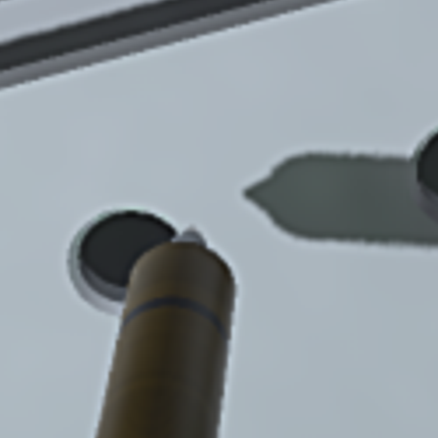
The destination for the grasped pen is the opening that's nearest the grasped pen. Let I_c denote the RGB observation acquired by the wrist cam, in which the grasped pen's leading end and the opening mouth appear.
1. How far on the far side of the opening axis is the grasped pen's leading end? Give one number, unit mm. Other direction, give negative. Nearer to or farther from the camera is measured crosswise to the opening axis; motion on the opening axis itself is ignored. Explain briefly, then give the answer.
Leading end at (192, 230), opening at (131, 262)
Gap along the axis ≈ 8.6 mm
Pushed straight in, it lands at (191, 184)
Its miss has a component of 77.8 px nearer to the camera
Scale that way ≈ 9.34 px/mm
Offset = 77.8 / 9.34 = 8.3 mm
Answer: -8.3
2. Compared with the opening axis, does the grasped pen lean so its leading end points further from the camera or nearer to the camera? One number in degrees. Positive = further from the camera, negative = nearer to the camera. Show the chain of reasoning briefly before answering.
If it were straight, the grasped pen would be seen about 29° from end-on
It's seen about 25° from end-on
Its back end leans 29 - 25 = 4° nearer to the camera, so its leading end points further from the camera
Answer: 4
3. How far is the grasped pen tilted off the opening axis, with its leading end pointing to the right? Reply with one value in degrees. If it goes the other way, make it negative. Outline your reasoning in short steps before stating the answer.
Leading end at (192, 230)
30 mm back along its center line: (165, 391)
If it were straight, that would be at (197, 418)
The difference has a component of 32.3 px to the left
At about 12.83 px/mm, that's 32.3 / 12.83 = 2.5 mm
Its back end leans asin(2.5 / 30) = 5° that way, so its leading end points to the right
Answer: 5
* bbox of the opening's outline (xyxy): [77, 215, 185, 309]
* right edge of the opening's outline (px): (186, 262)
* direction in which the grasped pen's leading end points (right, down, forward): [0.00, -0.36, 0.93]
